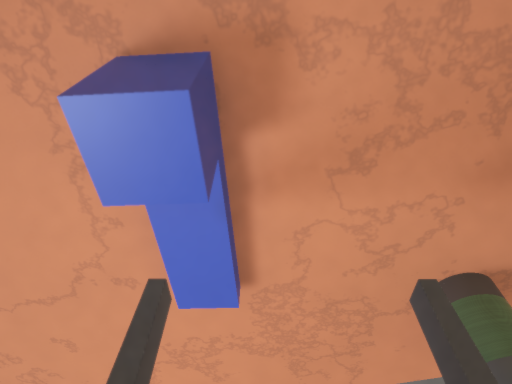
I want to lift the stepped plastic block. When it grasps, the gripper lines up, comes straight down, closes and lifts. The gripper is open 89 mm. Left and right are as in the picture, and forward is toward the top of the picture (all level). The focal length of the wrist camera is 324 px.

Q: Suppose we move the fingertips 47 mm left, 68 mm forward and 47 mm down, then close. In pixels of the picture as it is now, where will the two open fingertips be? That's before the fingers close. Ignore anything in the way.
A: (42, 63) and (286, 60)

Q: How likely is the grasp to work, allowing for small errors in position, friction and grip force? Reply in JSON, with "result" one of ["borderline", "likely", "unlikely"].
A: {"result": "likely"}
